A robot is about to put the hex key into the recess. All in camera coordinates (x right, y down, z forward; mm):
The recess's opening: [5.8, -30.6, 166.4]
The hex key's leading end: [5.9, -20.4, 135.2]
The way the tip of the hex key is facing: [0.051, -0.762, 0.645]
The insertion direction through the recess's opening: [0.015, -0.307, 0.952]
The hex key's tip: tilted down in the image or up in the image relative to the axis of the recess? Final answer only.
Up
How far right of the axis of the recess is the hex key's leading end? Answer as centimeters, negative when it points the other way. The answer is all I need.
0.06
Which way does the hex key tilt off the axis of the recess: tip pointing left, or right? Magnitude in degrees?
2.2 deg right
